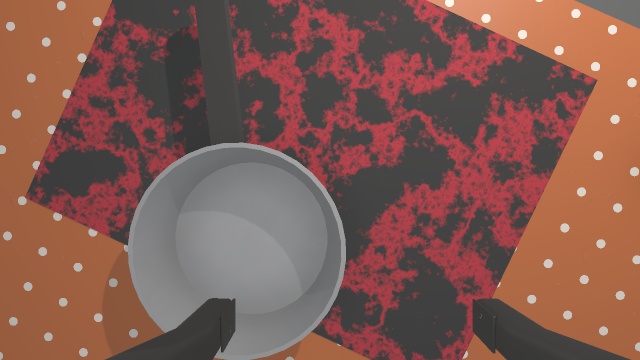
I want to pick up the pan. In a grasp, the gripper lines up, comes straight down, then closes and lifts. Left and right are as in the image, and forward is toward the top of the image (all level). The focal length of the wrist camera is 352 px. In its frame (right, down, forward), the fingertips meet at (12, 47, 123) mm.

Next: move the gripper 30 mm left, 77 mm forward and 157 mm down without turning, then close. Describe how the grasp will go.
A finger hits the pan on the way in.

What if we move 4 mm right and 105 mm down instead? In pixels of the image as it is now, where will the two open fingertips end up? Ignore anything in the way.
(282, 248) and (410, 248)

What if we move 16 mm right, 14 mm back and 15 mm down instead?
(285, 335) and (497, 336)

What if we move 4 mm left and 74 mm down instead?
(261, 261) and (409, 261)
